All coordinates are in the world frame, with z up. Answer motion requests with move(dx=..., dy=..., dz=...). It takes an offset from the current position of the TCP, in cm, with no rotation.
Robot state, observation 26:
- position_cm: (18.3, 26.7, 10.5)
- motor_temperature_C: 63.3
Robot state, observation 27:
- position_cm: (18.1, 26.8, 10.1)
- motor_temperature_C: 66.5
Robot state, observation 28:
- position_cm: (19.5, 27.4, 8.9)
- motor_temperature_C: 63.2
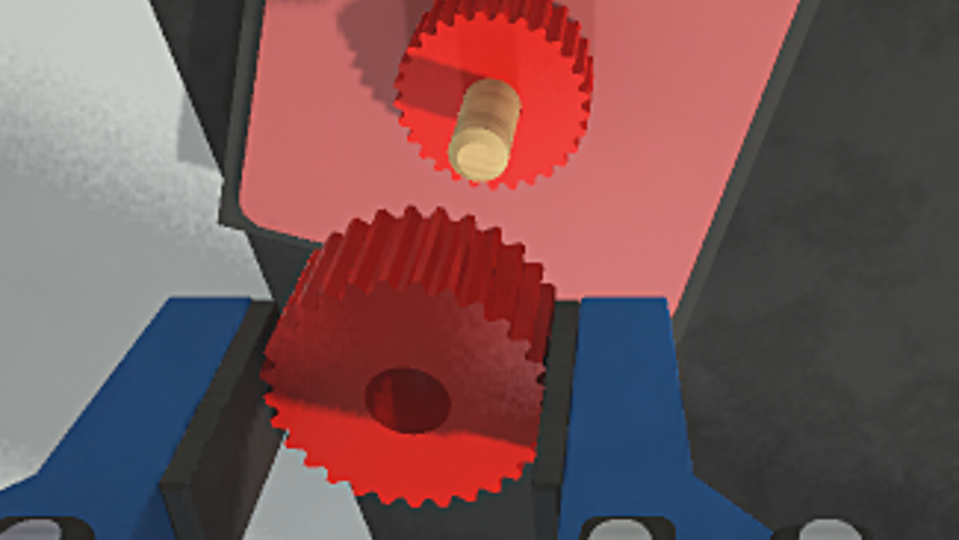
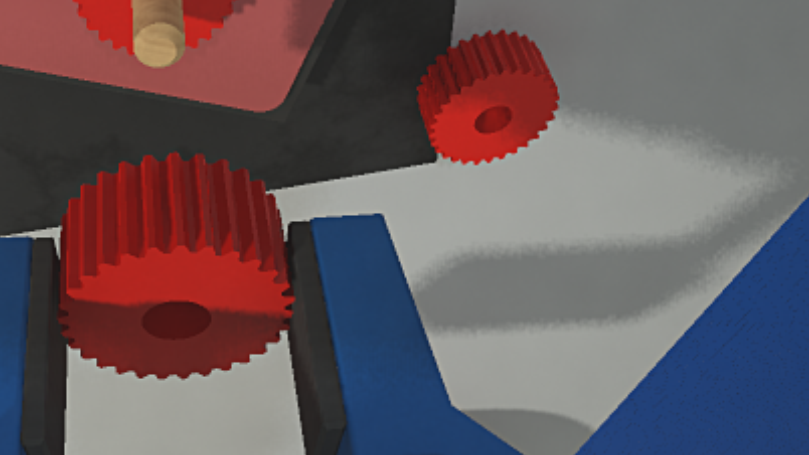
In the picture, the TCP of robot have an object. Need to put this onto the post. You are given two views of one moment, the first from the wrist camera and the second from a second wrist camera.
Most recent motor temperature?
63.2 C
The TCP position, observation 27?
(18.1, 26.8, 10.1)
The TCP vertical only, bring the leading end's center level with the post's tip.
move(dx=0.0, dy=0.0, dz=-3.6)
